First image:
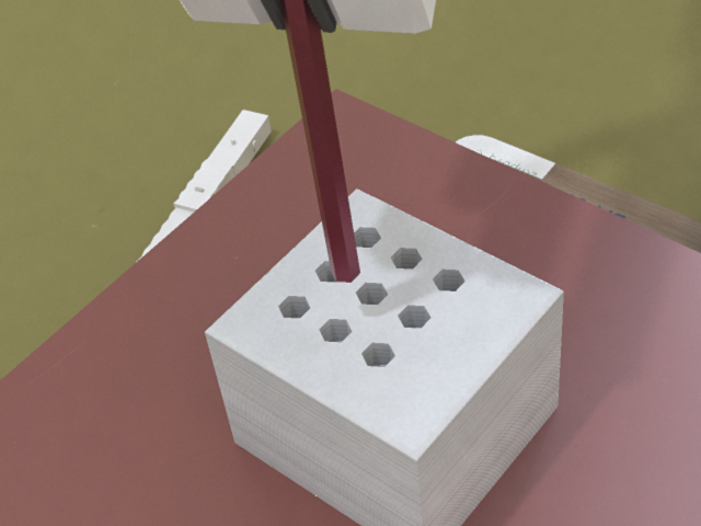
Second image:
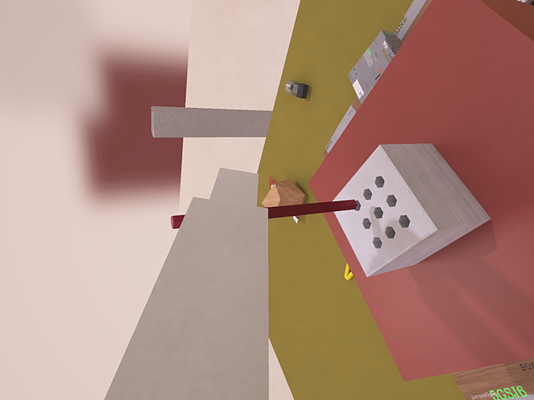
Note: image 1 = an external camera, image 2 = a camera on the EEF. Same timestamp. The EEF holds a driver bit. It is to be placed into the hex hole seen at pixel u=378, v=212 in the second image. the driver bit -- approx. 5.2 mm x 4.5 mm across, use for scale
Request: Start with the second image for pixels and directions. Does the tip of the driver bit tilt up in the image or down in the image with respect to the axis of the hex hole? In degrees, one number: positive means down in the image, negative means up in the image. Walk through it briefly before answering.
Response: Tip at [353, 204]
50 mm back along its center line: [253, 214]
If it were straight, that would be at [252, 217]
The difference has a component of 2.7 px up in the image
At about 2.62 px/mm, that's 2.7 / 2.62 = 1.0 mm
Its back end leans asin(1.0 / 50) = 1° that way, so its tip points down in the image
Final answer: 1
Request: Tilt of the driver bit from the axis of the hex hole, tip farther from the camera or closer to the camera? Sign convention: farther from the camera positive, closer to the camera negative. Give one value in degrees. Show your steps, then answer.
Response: Tip at [353, 204]
50 mm back along its center line: [253, 214]
If it were straight, that would be at [252, 217]
The difference has a component of 1.0 px closer to the camera
At about 1.02 px/mm, that's 1.0 / 1.02 = 1.0 mm
Its back end leans asin(1.0 / 50) = 1° that way, so its tip points farther from the camera
Final answer: 1
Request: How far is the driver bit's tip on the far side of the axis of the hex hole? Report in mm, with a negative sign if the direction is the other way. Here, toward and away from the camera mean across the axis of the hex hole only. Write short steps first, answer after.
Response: The second image: tip at [353, 204], hex hole at [378, 212]
The first image: tip at [346, 273], hex hole at [371, 293]
Let g be the gap along the axis, d the offset away from the second image's camera, and s the offset downward in the second image
s ≈ -5.3 mm
In the second image it looks 9.8 mm out along the axis: 0.7 g + 0.71 d + 0.02 s = 9.8
In the first image it looks 3.9 mm out along the axis: 0.66 g - 0.71 d + 0.25 s = 3.9
Solving: g = 11.1 mm, d = 3.0 mm
Final answer: 3.0
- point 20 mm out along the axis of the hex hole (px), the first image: [362, 216]
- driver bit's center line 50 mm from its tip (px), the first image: [305, 41]
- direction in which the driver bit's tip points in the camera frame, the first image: [0.12, 0.68, 0.72]
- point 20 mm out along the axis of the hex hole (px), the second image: [344, 217]
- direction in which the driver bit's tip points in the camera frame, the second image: [0.89, -0.07, 0.45]
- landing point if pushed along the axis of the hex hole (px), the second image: [371, 202]
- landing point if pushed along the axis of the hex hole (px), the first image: [351, 314]
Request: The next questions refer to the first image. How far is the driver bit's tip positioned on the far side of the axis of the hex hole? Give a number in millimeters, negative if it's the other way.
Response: -4.5
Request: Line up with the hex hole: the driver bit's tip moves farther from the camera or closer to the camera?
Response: farther
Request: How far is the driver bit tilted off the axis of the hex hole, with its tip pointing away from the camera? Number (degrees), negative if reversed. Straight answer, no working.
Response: -1
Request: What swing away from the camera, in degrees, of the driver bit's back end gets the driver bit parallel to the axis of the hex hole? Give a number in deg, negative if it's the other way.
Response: -1
